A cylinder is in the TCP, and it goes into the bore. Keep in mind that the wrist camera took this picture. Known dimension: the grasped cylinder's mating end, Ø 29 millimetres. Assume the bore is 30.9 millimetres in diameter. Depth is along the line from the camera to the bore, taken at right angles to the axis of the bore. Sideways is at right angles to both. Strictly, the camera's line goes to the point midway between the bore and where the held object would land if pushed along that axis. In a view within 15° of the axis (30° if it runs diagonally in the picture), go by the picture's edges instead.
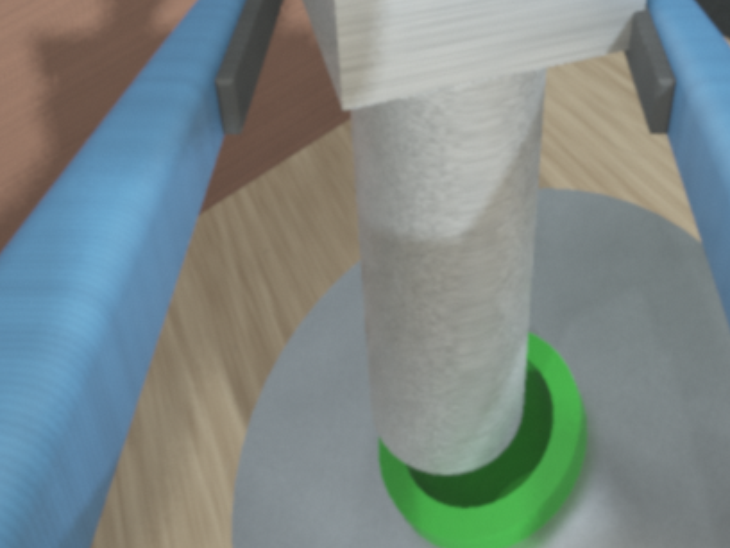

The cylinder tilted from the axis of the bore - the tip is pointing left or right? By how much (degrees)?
Left, 18 degrees

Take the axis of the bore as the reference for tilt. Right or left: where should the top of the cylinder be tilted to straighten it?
left

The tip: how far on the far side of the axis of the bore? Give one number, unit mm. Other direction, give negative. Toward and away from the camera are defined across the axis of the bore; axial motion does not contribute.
2.8

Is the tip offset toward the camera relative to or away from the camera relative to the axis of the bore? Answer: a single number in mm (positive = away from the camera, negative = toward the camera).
2.8

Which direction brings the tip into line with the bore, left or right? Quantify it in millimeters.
Right, 3.0 mm

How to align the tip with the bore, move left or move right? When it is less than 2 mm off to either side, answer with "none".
Right
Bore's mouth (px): (476, 421)
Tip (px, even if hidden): (446, 403)
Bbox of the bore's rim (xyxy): [402, 347, 553, 507]
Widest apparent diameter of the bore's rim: 169 px
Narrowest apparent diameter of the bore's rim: 142 px
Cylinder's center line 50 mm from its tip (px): (446, 212)
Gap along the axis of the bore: 5.9 mm
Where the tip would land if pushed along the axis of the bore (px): (456, 420)
